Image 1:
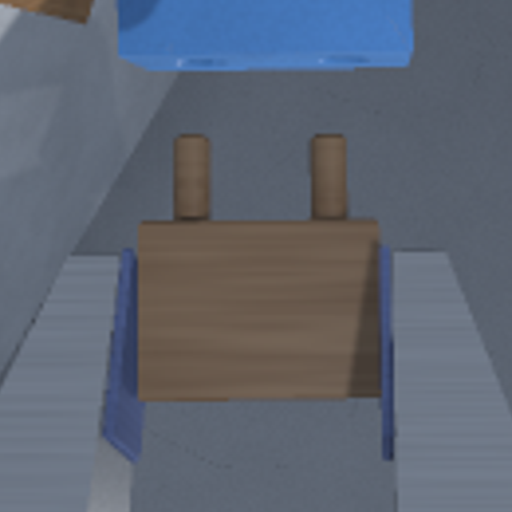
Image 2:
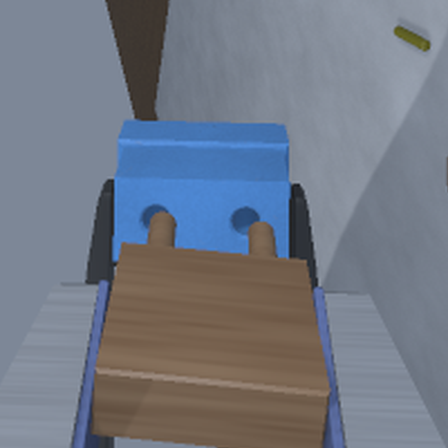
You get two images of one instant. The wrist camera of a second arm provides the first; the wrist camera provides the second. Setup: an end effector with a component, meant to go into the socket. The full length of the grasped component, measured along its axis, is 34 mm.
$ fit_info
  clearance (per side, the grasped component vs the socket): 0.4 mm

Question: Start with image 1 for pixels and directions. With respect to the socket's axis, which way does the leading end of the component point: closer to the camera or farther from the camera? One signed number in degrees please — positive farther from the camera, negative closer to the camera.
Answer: 7
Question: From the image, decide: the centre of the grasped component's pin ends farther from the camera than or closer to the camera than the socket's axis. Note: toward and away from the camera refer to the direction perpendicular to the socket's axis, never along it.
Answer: Farther
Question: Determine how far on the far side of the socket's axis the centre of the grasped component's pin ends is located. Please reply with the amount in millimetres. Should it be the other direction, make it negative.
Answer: 4.9
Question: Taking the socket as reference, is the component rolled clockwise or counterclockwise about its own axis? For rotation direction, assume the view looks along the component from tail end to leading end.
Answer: Clockwise
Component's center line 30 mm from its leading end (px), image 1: (262, 364)
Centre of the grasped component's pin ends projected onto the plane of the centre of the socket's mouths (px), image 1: (259, 66)
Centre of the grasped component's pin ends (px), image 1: (260, 135)
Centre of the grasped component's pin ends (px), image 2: (212, 226)
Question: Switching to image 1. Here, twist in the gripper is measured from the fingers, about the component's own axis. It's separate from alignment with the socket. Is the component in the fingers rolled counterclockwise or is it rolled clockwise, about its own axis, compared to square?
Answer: Clockwise
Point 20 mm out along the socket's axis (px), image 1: (274, 219)
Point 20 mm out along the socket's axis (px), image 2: (198, 293)
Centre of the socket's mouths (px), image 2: (201, 221)
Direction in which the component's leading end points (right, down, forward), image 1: [-0.01, -1.00, 0.07]
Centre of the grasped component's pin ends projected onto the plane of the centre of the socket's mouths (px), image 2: (212, 198)
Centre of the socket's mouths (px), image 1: (272, 61)
